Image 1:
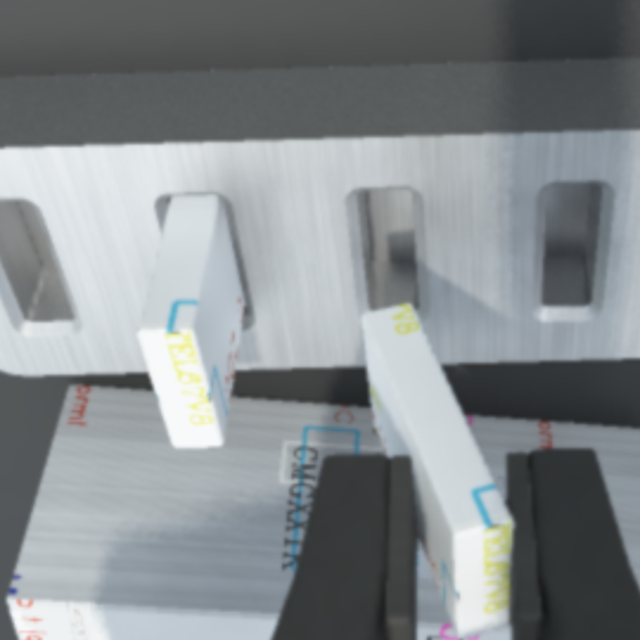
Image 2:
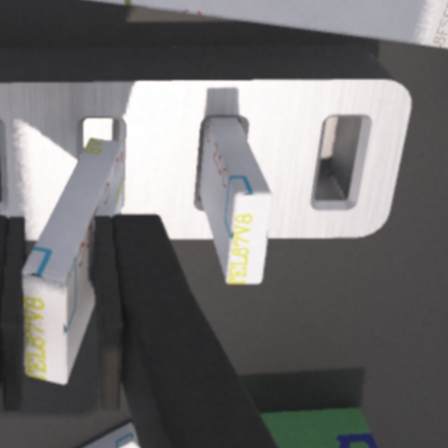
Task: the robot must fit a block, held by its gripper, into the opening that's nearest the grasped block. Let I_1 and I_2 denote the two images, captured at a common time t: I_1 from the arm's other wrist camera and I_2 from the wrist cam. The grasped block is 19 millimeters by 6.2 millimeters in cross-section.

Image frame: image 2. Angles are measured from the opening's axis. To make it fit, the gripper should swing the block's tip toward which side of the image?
Left
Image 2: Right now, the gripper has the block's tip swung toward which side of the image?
Right
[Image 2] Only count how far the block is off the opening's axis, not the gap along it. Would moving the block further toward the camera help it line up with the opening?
No
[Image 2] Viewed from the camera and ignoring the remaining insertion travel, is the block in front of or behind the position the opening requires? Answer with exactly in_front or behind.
in_front
